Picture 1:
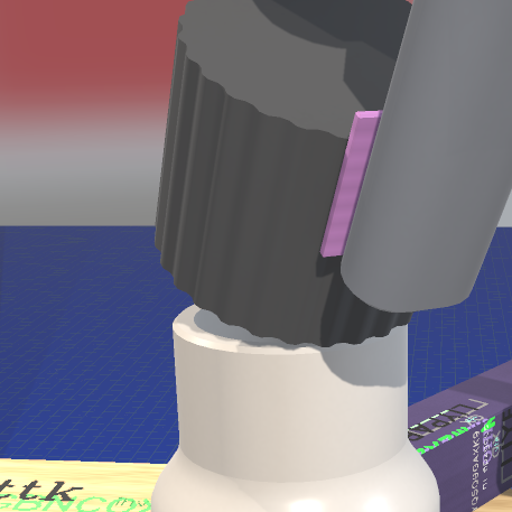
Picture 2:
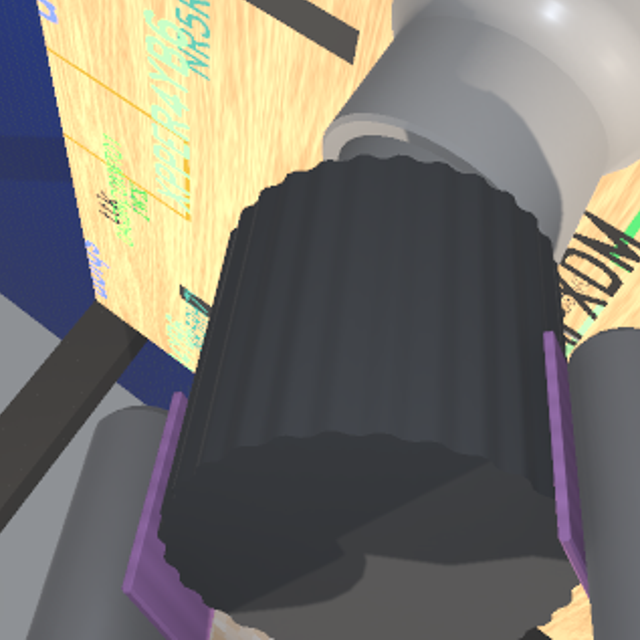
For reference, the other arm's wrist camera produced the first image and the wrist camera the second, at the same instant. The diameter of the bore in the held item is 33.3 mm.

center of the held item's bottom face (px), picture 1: [296, 247]
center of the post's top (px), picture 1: [290, 314]
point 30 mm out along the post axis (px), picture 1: [283, 95]
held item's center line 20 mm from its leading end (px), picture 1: [325, 122]
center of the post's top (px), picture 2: [428, 213]
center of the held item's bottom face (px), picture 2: [391, 274]
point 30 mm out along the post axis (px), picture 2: [288, 442]
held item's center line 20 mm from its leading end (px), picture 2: [378, 446]
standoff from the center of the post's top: 9.5 mm
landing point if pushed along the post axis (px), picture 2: [430, 209]
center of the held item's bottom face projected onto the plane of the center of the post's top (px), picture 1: [298, 314]
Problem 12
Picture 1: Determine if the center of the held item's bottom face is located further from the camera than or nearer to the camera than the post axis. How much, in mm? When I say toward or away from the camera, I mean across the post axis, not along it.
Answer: 0.3 mm nearer
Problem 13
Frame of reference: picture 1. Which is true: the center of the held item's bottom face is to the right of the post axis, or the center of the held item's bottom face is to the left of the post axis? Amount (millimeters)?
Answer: 1.1 mm right
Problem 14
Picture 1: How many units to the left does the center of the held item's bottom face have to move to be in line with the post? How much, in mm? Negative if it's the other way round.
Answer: +1.1
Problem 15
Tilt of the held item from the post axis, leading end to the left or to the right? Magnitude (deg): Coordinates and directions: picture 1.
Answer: 12° left
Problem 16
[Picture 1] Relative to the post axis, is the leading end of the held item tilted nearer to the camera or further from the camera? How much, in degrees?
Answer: 27° further
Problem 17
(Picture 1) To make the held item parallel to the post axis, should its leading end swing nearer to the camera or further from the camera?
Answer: nearer
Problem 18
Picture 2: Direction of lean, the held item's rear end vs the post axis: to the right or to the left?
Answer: right
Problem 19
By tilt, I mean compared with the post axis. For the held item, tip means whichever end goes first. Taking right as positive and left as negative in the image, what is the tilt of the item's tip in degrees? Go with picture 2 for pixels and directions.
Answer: -22°
